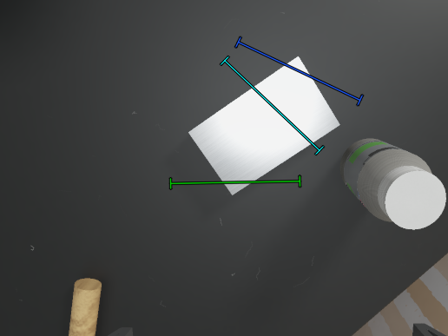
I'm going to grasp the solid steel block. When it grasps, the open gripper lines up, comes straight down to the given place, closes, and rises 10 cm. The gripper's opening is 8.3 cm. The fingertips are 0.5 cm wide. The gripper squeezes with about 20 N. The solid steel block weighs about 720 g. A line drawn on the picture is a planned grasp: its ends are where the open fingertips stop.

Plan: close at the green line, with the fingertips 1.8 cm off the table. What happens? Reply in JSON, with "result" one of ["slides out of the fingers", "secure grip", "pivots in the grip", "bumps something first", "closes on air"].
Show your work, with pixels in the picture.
Open fingertips: (170, 183) and (299, 181)
Way in: clear.
The fingers overlap it by 0.7 cm from their tips.
They meet a corner or a slope.
That's too steep for friction to hold.
Answer: {"result": "slides out of the fingers"}
